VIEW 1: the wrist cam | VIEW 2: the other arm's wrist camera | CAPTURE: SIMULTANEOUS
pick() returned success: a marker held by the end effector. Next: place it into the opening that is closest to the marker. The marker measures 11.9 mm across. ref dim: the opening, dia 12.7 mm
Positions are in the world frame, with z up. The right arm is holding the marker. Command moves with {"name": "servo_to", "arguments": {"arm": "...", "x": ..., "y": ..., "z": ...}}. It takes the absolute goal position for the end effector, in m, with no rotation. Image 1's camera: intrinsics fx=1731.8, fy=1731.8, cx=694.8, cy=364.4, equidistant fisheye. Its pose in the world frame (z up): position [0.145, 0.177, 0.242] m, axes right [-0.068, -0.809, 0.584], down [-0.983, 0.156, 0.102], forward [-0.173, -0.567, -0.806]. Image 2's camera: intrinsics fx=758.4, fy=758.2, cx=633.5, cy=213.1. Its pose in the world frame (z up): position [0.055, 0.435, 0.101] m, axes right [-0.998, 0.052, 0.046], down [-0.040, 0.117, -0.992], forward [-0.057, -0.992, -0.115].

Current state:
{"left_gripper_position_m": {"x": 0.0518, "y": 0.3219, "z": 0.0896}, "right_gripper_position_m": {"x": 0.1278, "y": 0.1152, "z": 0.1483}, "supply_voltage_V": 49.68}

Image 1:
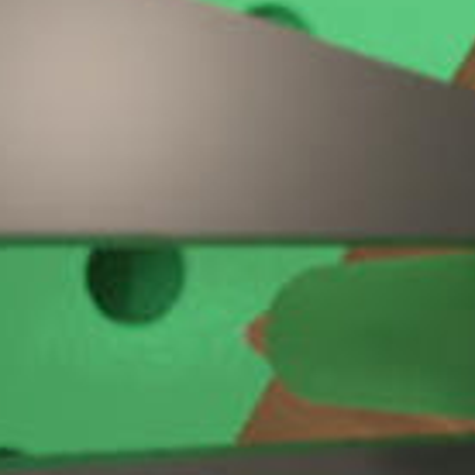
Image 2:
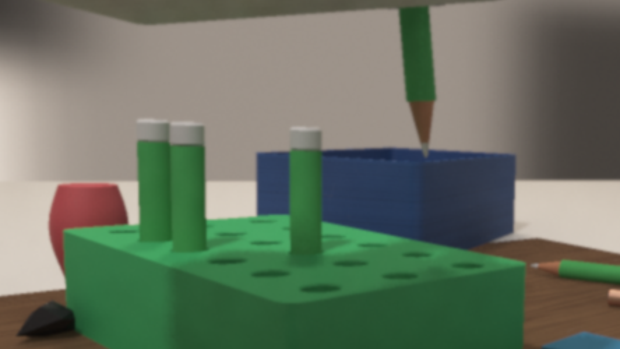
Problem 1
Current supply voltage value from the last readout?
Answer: 49.68 V

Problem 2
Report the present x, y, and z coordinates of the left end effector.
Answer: {"x": 0.0518, "y": 0.3219, "z": 0.0896}

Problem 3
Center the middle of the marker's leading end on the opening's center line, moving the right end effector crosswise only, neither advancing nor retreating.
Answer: {"name": "servo_to", "arguments": {"arm": "right", "x": 0.1312, "y": 0.1129, "z": 0.1483}}
